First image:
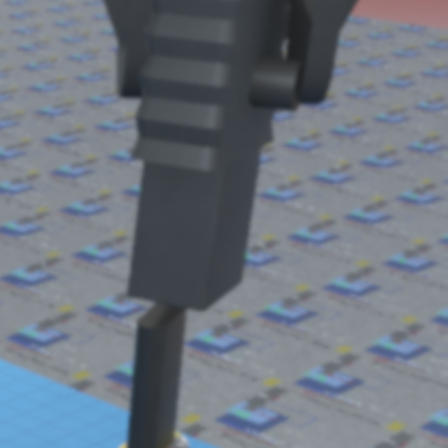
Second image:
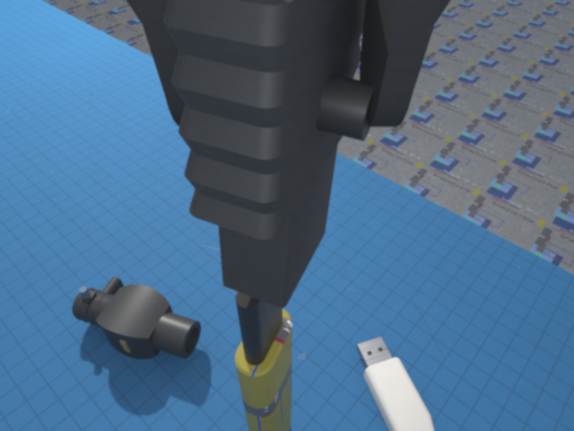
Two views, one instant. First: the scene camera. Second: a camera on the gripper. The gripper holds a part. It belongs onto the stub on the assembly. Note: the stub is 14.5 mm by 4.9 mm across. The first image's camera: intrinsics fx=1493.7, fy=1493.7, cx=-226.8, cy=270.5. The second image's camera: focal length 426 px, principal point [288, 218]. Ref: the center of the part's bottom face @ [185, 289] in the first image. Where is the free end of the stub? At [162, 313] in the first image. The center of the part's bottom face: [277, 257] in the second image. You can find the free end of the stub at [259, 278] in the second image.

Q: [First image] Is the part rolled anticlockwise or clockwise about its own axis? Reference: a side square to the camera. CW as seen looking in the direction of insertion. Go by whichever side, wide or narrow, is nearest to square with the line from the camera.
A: clockwise
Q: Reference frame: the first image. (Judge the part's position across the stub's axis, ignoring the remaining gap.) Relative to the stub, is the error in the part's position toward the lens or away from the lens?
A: Away from the lens
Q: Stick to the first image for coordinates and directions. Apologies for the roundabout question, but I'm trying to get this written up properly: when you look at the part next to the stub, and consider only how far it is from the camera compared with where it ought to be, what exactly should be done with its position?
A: Move it closer to the camera
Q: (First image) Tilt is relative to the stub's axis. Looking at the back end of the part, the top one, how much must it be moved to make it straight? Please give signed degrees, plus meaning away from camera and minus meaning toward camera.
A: -4.9°
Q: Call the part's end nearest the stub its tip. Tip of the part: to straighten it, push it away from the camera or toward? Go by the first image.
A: Away
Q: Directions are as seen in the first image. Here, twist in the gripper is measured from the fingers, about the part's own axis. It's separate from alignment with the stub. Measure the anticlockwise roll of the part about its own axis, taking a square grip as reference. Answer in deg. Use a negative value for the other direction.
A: -23.1
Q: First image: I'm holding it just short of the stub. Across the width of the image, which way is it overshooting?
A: To the right.
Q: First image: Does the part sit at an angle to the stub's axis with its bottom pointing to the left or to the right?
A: left
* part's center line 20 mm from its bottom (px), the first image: [202, 168]
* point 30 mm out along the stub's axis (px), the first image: [179, 131]
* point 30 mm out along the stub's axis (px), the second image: [249, 158]
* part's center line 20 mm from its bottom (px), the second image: [281, 174]
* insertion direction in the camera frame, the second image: [0.00, 0.70, 0.72]
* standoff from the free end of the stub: 3.2 mm
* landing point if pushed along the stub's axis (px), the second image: [277, 267]
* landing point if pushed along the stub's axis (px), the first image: [183, 308]
